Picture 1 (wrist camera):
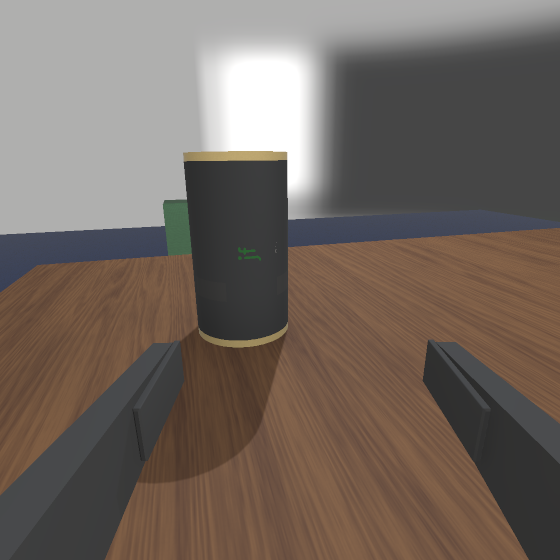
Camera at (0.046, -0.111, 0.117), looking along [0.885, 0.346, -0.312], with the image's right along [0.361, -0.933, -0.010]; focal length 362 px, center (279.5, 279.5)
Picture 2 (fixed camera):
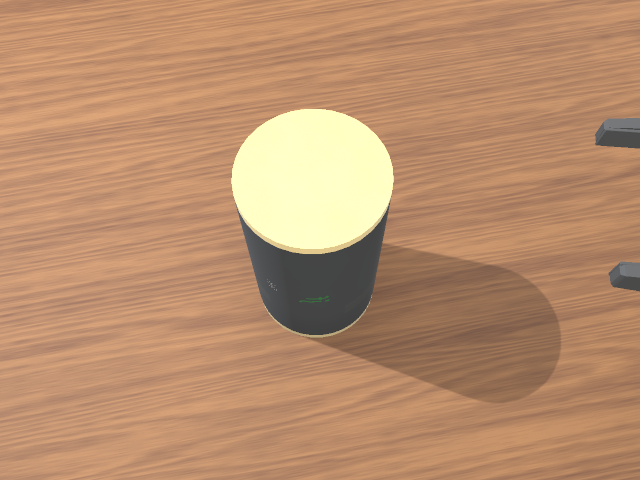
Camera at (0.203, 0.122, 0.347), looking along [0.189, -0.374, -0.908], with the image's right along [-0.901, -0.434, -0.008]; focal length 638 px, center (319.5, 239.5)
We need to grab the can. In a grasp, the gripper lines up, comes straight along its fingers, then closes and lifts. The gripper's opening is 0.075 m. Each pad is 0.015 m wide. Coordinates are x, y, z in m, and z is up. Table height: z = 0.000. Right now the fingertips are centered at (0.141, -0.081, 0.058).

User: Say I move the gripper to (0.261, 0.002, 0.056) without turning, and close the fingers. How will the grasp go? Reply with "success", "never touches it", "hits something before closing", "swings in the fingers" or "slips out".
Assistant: success
